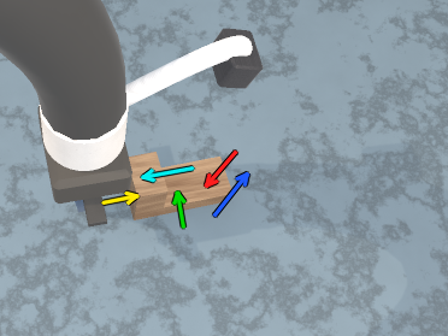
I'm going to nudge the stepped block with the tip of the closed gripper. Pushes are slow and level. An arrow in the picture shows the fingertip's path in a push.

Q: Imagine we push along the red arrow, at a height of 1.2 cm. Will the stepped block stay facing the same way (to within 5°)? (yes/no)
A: no
